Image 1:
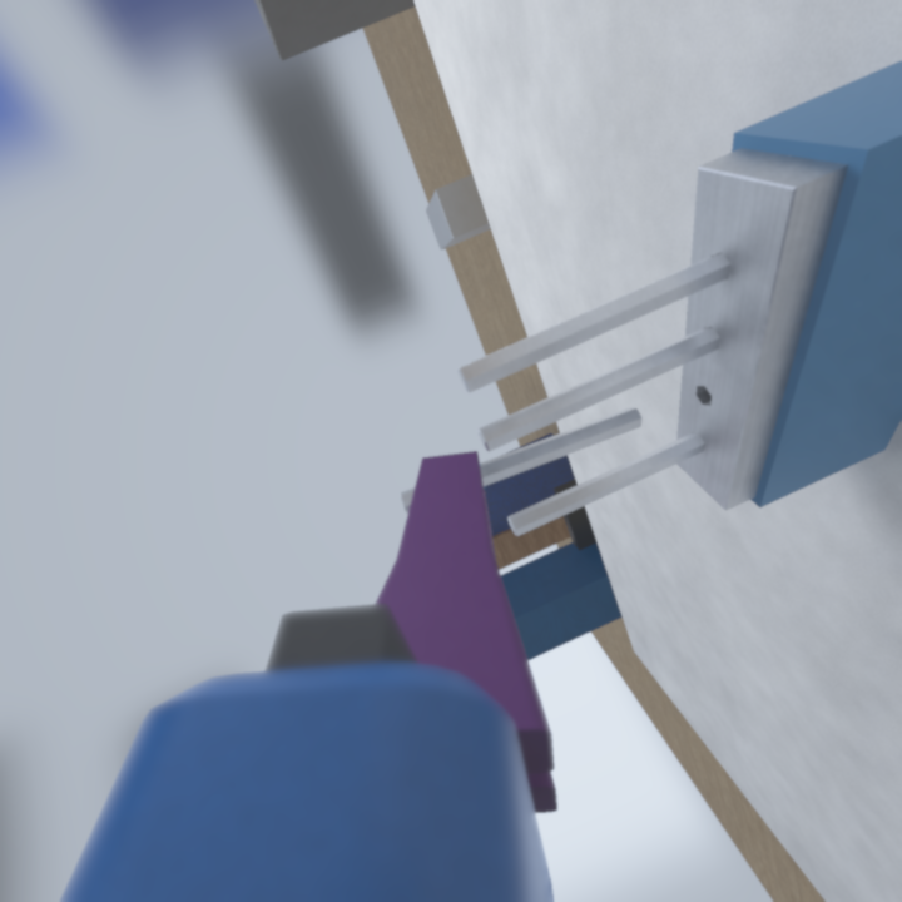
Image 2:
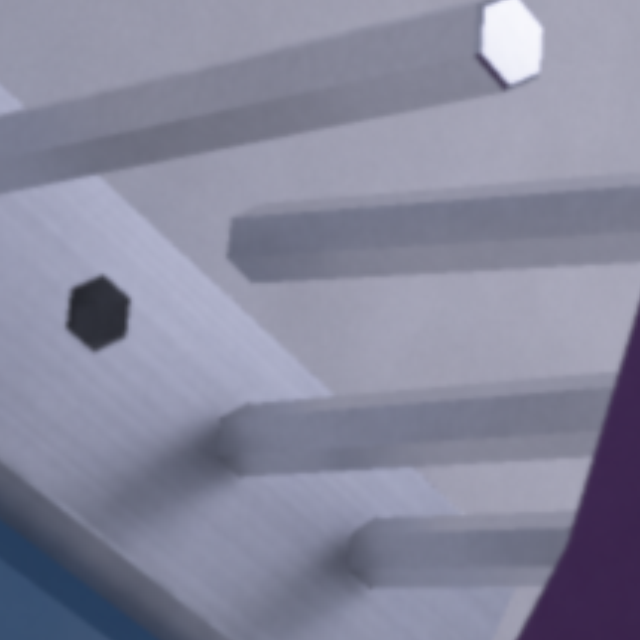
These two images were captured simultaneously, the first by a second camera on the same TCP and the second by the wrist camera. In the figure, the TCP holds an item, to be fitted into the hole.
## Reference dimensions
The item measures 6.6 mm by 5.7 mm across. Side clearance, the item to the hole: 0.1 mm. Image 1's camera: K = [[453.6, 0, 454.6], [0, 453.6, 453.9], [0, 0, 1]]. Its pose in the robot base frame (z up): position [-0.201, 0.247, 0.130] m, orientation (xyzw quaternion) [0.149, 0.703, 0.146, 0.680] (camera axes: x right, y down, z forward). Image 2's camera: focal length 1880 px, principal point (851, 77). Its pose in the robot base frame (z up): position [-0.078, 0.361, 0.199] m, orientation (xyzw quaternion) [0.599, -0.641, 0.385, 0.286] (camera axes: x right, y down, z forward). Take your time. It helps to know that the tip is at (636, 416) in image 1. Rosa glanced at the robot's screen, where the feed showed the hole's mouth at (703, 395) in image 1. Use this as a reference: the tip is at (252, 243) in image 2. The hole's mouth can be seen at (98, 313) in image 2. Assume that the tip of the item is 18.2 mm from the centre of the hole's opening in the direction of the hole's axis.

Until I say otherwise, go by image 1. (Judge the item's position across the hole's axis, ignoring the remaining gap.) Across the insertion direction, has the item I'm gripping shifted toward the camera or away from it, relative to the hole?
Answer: It has shifted away from the camera.
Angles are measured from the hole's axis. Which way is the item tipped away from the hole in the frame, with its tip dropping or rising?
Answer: dropping
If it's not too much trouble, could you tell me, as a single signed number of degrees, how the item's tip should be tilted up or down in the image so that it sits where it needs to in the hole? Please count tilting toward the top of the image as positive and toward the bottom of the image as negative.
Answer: +4°
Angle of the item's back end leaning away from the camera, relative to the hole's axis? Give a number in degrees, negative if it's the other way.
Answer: -4
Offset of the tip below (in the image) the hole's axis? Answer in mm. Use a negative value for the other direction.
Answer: -2.4
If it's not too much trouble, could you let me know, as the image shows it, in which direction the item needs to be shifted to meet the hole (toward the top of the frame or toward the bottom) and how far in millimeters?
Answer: Toward the bottom of the frame, 2.4 mm
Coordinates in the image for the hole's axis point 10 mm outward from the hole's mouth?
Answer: (671, 409)
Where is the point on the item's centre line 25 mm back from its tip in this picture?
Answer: (557, 446)
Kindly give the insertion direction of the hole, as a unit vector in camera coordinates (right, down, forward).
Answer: [0.91, -0.41, 0.03]
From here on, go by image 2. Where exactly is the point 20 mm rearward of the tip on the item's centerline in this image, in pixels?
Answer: (438, 230)
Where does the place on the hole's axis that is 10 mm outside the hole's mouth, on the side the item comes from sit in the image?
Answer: (172, 303)
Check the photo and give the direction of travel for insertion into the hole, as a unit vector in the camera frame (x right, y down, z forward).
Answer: [-0.83, 0.15, 0.54]
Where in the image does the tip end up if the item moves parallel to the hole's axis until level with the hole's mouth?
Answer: (115, 265)
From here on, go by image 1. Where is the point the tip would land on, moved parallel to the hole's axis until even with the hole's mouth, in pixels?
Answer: (693, 391)
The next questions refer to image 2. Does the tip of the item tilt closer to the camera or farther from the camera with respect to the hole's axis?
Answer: closer
